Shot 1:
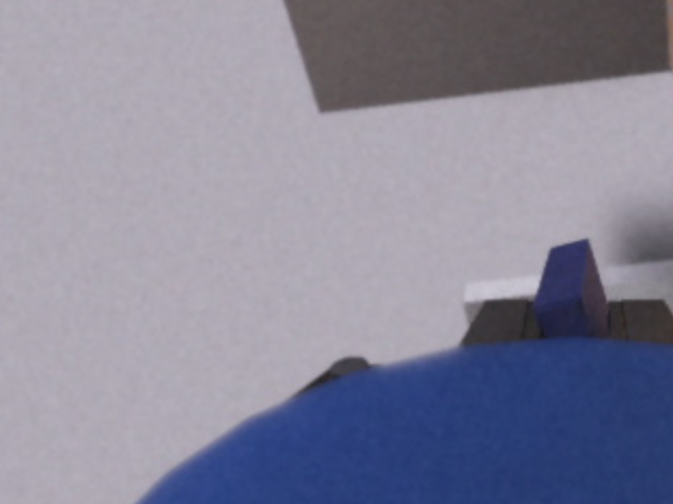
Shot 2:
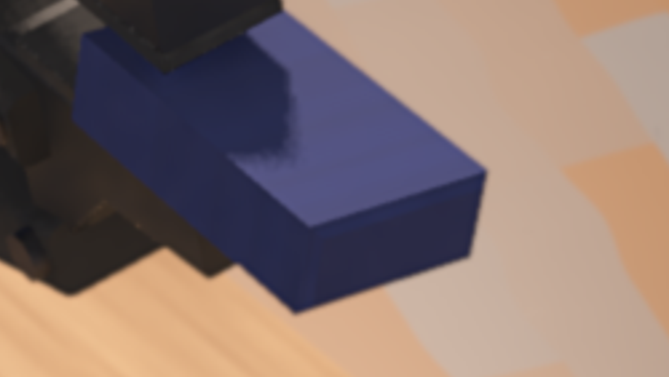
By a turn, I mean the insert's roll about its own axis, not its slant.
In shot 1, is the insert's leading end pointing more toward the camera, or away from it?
Away
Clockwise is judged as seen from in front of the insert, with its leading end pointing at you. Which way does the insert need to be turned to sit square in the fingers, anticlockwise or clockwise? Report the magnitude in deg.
16° anticlockwise
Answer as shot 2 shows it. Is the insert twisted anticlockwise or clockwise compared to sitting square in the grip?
Clockwise
